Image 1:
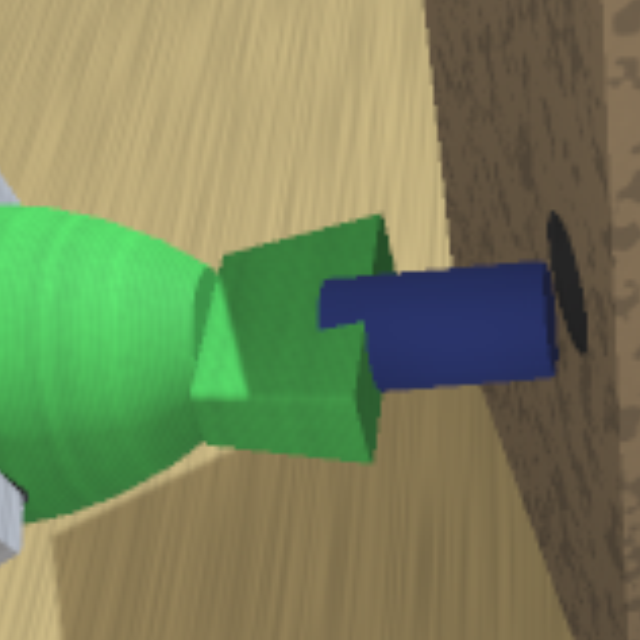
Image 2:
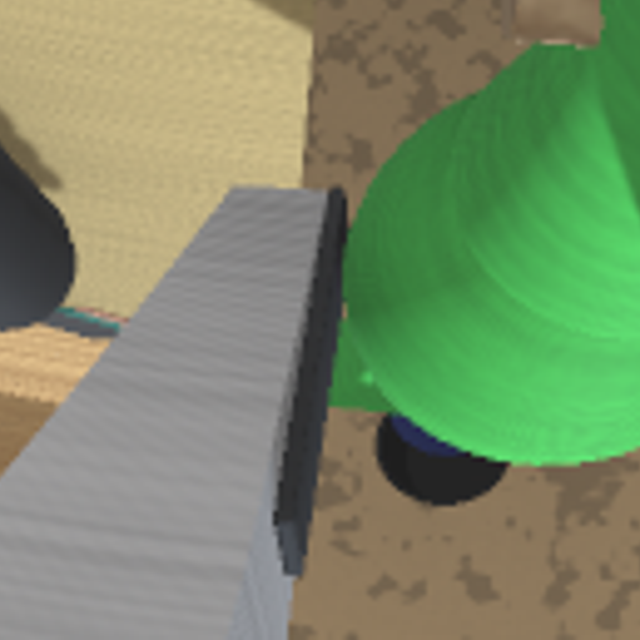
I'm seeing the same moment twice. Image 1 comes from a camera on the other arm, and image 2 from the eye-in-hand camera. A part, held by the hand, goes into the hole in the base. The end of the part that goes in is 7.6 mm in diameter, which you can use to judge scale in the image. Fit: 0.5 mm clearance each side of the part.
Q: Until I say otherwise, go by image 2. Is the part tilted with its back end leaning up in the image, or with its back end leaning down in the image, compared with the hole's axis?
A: Up
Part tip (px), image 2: (443, 408)
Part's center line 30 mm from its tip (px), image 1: (93, 357)
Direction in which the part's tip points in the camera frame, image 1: [0.99, -0.09, -0.07]
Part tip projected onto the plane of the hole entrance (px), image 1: (568, 315)
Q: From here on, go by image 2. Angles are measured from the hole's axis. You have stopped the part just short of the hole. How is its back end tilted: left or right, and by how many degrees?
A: Right, 16.6°
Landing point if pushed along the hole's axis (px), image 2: (446, 410)
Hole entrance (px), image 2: (443, 446)
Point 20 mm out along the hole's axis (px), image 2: (393, 411)
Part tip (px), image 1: (550, 318)
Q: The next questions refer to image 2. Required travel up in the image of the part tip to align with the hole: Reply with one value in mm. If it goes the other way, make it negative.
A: -3
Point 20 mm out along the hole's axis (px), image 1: (252, 350)
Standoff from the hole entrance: 1 mm
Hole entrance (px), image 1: (567, 282)
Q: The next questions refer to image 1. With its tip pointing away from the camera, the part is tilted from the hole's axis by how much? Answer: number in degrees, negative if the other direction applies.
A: -15.6
